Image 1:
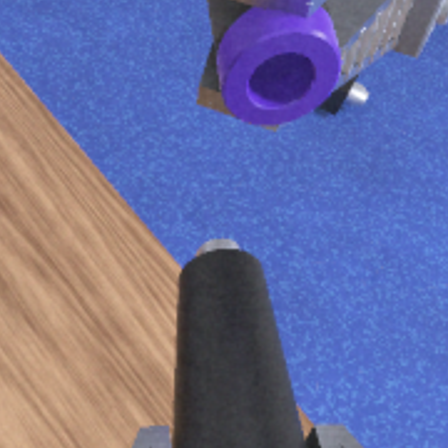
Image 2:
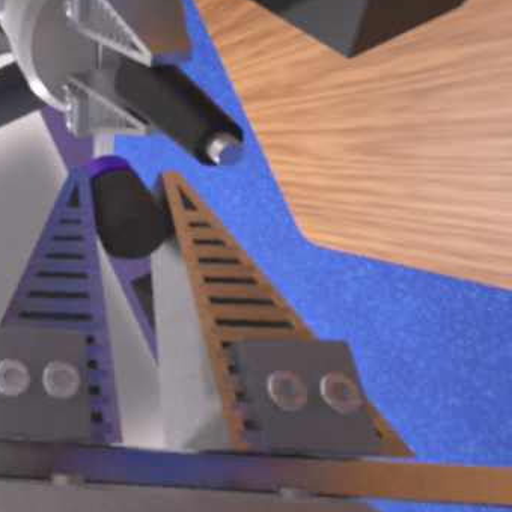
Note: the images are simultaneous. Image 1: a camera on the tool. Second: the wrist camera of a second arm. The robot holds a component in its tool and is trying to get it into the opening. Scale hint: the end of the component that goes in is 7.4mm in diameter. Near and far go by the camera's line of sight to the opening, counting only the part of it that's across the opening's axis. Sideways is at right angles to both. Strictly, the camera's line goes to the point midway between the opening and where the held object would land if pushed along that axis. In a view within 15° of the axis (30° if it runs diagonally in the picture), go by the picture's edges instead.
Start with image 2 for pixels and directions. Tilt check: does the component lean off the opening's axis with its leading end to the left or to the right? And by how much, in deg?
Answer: 1 degree right

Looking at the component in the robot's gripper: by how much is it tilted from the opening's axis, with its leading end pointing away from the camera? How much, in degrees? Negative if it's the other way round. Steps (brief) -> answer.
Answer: Leading end at (230, 154)
50 mm back along its center line: (147, 81)
If it were straight, that would be at (154, 86)
The difference has a component of 8.5 px nearer to the camera
At about 2.54 px/mm, that's 8.5 / 2.54 = 3.3 mm
Its back end leans asin(3.3 / 50) = 4° that way, so its leading end points further from the camera
Final answer: 4

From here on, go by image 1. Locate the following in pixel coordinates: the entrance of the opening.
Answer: (281, 81)

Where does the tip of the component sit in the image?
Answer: (217, 253)

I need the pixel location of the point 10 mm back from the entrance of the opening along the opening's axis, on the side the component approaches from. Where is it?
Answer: (292, 135)

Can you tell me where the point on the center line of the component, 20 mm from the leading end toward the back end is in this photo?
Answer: (227, 348)

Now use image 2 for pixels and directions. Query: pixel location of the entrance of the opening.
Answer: (104, 180)

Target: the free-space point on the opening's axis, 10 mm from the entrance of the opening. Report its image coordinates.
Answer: (93, 161)

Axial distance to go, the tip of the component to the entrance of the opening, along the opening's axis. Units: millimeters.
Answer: 1.0 mm

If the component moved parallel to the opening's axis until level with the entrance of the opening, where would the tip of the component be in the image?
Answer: (232, 156)

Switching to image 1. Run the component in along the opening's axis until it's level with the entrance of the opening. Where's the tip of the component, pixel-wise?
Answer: (217, 248)

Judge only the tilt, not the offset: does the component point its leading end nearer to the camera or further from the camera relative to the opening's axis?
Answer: Further
